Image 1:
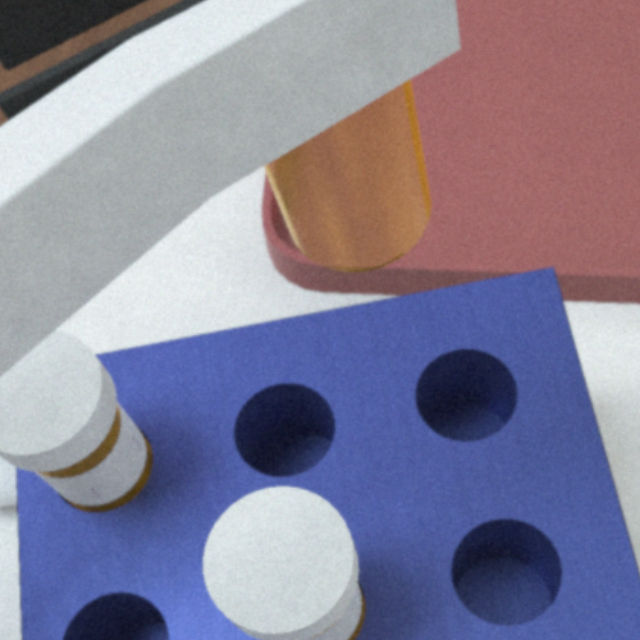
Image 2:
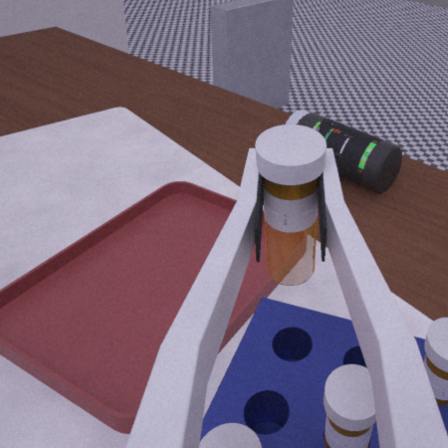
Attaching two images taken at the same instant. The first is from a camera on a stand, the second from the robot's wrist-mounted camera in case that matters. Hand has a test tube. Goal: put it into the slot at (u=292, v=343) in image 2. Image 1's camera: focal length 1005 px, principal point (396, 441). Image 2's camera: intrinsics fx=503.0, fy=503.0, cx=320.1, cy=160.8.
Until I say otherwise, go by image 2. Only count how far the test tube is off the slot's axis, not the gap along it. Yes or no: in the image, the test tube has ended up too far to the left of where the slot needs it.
Yes

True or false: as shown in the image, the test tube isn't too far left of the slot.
False

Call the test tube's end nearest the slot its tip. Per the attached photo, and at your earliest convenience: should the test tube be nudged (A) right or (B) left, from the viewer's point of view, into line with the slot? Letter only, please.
A

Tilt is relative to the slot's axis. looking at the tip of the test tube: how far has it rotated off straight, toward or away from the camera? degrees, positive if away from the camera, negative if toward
+3°

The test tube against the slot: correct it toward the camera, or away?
away
